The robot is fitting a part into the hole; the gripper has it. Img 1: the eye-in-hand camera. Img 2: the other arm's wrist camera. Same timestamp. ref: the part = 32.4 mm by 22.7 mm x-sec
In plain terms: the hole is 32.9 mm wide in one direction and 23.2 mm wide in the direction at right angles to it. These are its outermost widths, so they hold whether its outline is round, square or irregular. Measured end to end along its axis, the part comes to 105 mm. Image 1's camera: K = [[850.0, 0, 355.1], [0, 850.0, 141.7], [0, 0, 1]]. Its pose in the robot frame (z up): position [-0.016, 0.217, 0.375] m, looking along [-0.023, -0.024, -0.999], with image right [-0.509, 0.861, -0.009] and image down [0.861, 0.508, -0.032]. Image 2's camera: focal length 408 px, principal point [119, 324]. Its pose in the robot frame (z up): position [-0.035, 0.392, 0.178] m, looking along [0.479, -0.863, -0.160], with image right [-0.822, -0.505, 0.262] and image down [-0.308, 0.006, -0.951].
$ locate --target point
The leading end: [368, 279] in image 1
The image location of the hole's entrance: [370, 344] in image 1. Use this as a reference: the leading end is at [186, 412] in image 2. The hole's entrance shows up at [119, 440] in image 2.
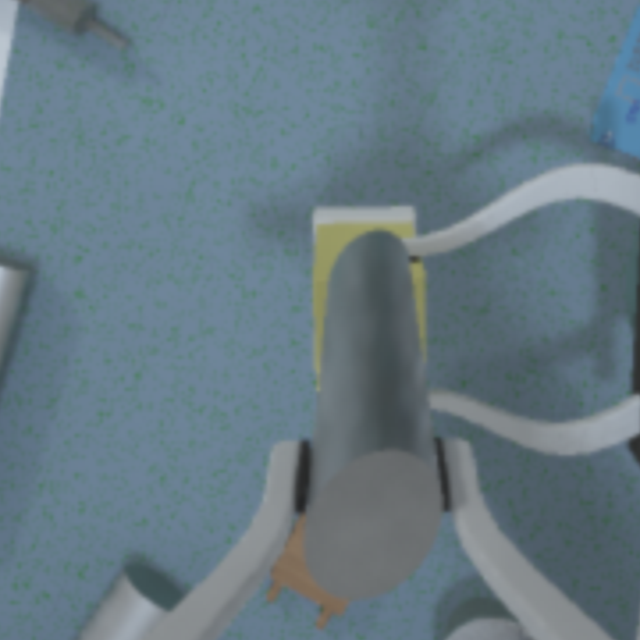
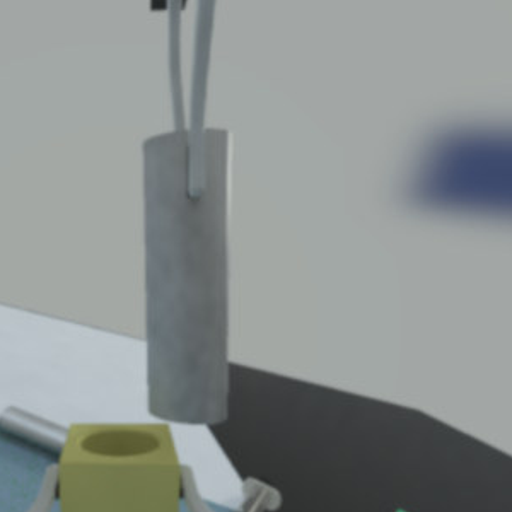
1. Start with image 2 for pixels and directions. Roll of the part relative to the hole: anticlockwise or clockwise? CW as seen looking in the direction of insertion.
clockwise
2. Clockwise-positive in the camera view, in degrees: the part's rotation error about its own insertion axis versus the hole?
24°
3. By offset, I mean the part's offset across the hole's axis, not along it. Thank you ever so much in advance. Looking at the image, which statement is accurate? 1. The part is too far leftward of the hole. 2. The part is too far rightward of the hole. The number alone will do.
2
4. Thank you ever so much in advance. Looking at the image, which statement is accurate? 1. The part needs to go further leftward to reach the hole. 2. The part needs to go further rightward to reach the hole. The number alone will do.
1
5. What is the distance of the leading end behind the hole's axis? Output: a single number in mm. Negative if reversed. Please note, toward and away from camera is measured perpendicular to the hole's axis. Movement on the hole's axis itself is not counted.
2.9
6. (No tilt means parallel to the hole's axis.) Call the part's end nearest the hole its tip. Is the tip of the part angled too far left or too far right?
Too far right
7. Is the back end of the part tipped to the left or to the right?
left
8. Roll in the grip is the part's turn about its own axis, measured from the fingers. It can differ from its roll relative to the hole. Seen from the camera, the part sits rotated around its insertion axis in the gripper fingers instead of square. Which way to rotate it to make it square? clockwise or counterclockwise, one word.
counterclockwise
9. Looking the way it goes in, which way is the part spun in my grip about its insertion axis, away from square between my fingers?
Clockwise
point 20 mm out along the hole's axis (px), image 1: [372, 376]
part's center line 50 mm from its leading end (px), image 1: [369, 366]
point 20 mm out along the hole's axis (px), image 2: [119, 394]
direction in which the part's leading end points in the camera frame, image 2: [0.03, 0.99, 0.16]
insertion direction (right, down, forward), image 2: [0.00, 0.98, 0.19]
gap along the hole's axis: 12.0 mm
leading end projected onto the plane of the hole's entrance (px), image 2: [185, 440]
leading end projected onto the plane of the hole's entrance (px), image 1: [367, 263]
